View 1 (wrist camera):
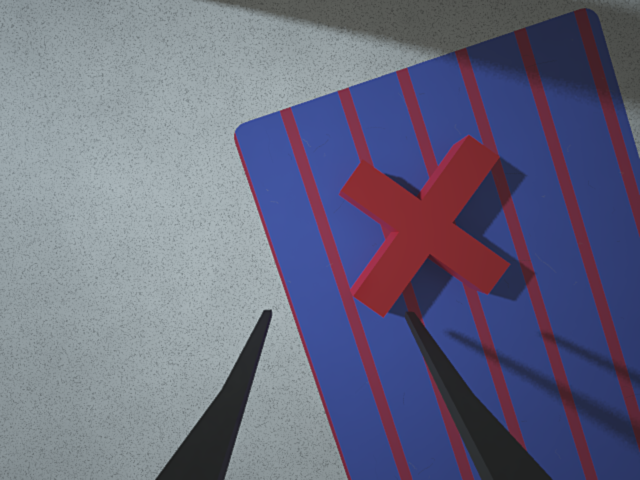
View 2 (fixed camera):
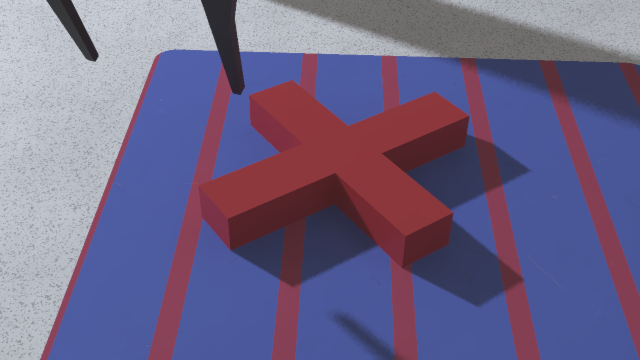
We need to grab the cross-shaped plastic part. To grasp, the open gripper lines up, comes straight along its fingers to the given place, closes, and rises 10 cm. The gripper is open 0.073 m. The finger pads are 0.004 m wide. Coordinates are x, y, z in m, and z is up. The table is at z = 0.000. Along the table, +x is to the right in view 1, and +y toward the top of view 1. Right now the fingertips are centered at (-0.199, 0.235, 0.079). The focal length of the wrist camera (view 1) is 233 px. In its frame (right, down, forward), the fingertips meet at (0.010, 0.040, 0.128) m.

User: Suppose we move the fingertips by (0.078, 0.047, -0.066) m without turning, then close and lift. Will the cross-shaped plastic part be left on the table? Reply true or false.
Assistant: false

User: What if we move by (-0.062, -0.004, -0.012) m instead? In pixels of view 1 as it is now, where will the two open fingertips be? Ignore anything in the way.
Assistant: (175, 312) and (295, 313)

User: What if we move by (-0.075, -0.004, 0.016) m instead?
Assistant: (112, 331) and (262, 333)
